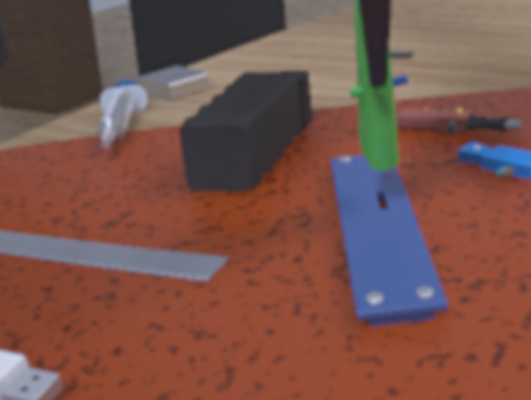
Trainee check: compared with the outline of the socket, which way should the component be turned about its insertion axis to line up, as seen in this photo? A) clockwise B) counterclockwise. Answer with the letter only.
A
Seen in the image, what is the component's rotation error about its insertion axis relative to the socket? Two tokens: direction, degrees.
anticlockwise 11
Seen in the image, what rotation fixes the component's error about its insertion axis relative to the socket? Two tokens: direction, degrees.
clockwise 11
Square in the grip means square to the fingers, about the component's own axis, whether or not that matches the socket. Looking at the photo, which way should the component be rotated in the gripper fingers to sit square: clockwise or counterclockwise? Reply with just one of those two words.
clockwise
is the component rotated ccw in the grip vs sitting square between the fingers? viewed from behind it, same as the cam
yes
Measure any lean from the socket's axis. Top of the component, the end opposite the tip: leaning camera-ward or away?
Camera-ward
